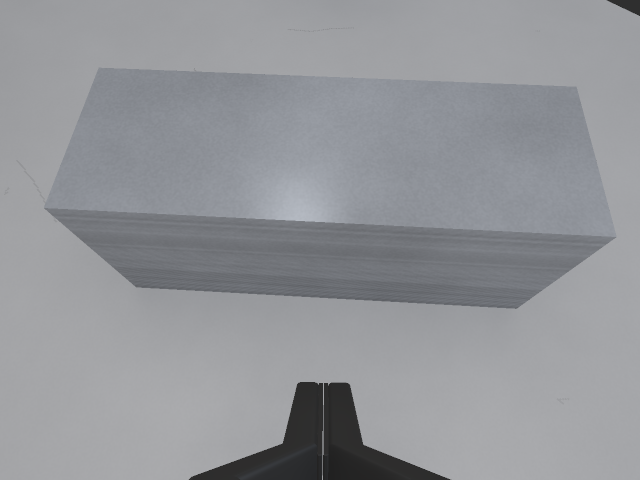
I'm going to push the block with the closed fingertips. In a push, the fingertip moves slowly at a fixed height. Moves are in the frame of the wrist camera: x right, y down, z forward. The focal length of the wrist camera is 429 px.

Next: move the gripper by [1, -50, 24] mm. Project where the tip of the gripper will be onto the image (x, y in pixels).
[326, 225]

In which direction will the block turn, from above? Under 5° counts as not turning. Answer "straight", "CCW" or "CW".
straight

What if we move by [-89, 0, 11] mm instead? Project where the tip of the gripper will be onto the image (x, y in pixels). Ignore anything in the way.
[20, 393]
